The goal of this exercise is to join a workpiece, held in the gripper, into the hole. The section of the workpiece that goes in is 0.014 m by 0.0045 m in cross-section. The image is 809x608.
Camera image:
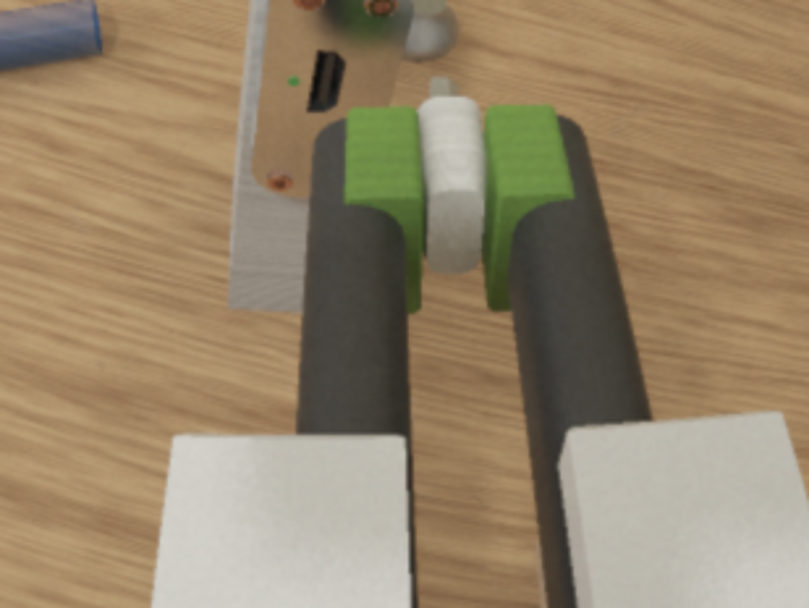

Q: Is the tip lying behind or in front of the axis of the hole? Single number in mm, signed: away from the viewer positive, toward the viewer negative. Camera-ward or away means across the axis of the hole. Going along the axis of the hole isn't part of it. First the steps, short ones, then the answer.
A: Tip at (443, 110), hole at (326, 83)
Gap along the axis ≈ 4.7 mm
Pushed straight in, it lands at (441, 89)
Its miss has a component of 14.9 px away from the viewer
Scale that way ≈ 4.23 px/mm
Offset = 14.9 / 4.23 = 3.5 mm
So: 3.5

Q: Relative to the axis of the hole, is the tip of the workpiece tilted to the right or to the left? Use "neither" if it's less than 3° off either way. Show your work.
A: Tip at (443, 110)
20 mm back along its center line: (451, 197)
If it were straight, that would be at (457, 210)
The difference has a component of 5.3 px to the left
At about 6.81 px/mm, that's 5.3 / 6.81 = 0.8 mm
Its rear end leans asin(0.8 / 20) = 2° that way, so its tip points to the right
So: neither

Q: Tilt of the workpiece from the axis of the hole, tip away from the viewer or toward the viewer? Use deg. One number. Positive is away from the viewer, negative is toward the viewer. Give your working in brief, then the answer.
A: If it were straight, the workpiece would be seen about 48° from end-on
It's seen about 40° from end-on
Its rear end leans 48 - 40 = 8° toward the viewer, so its tip points away from the viewer
So: 8

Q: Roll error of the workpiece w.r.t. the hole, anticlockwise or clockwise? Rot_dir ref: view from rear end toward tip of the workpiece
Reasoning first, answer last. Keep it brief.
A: Across its tip, its midline runs from (429, 110) to (457, 110)
Matched to the hole, that would run from (430, 108) to (457, 112)
So it's rolled about 11° anticlockwise
So: anticlockwise
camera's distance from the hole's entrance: 15.4 cm
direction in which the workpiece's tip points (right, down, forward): [-0.03, -0.63, 0.78]
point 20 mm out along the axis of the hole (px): (329, 181)
